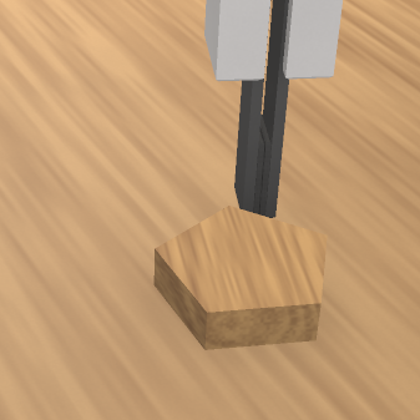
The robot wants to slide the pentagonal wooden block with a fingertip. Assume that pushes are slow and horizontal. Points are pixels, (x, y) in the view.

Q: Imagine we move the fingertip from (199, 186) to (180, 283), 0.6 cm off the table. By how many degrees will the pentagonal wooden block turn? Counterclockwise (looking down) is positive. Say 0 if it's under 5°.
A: 30
